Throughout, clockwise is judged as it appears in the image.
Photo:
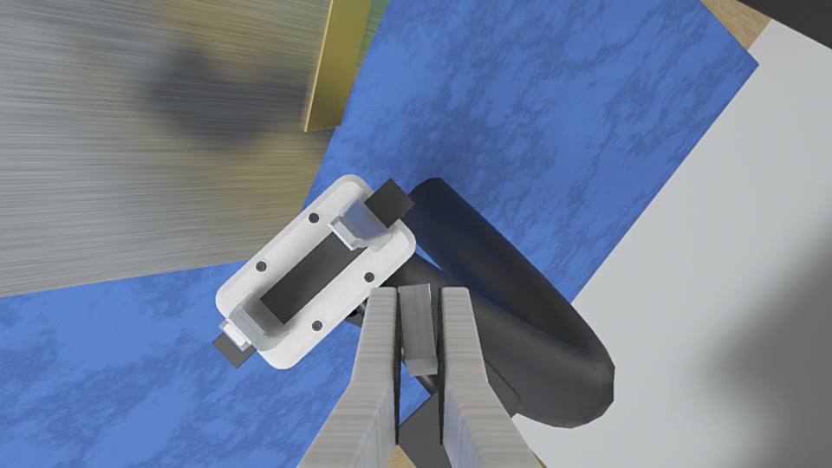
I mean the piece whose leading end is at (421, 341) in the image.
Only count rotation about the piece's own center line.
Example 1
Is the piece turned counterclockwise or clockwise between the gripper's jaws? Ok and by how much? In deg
Counterclockwise, 5 deg
